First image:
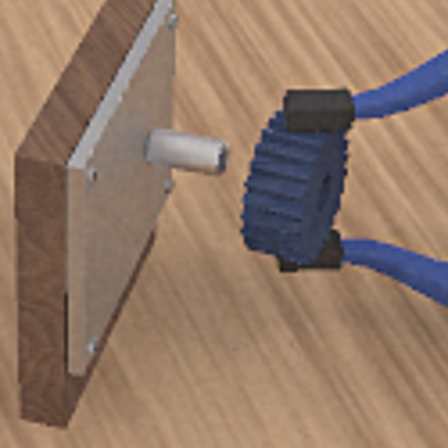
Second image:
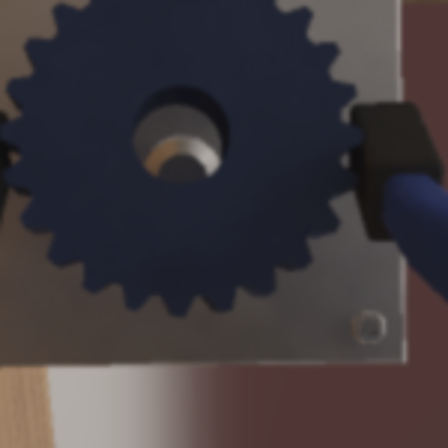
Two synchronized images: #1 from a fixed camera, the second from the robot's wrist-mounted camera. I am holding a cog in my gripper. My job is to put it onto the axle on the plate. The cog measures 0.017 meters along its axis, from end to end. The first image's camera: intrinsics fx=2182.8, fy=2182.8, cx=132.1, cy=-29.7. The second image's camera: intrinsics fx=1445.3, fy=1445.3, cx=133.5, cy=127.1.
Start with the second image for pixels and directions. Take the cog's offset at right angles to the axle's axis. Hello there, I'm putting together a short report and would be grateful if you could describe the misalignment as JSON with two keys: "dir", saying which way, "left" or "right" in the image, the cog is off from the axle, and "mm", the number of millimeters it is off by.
{"dir": "left", "mm": 1}

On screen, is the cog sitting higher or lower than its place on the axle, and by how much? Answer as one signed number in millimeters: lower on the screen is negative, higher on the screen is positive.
+4 mm

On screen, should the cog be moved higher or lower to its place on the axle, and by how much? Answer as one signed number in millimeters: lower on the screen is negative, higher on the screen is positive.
-4 mm

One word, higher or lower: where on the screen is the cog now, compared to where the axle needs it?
higher

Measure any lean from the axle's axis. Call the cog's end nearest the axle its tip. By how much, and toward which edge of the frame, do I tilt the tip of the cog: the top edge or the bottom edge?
7° toward the top edge

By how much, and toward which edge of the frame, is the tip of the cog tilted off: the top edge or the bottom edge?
7° toward the bottom edge

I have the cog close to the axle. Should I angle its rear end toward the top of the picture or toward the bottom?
Bottom
